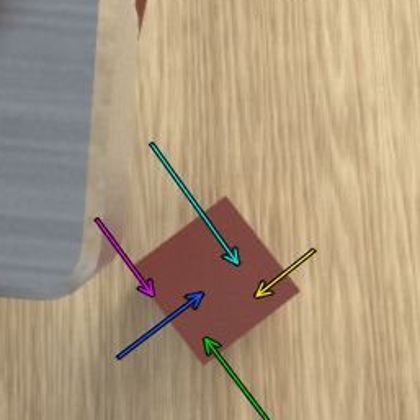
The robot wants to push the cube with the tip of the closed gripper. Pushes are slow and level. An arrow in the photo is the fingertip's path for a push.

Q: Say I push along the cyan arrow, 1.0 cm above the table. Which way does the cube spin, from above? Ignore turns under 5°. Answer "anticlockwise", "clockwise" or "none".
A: clockwise
